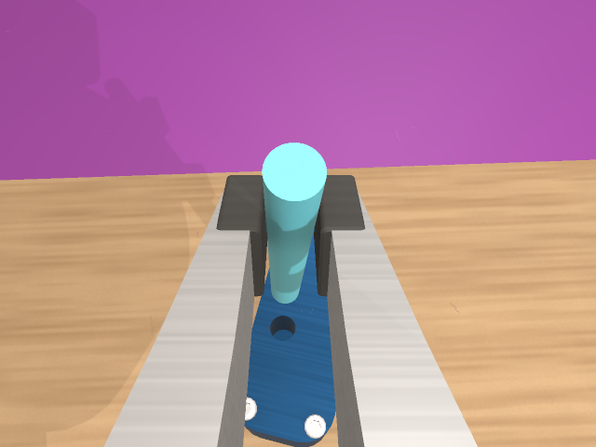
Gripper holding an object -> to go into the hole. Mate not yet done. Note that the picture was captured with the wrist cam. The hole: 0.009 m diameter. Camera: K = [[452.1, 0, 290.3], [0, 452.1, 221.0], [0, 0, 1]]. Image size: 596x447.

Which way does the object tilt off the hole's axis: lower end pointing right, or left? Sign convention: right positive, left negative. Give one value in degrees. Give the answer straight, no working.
-1
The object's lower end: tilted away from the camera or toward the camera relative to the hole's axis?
Away
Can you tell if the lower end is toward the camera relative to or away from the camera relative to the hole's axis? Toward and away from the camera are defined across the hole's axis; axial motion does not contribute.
Away
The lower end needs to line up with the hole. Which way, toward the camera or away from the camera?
Toward
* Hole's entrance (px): (282, 328)
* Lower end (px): (285, 289)
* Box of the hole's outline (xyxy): [270, 315, 295, 340]
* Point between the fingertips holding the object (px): (290, 208)
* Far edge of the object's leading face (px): (284, 275)
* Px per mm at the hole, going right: 2.9
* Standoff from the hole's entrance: 29.5 mm
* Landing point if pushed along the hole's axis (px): (286, 321)
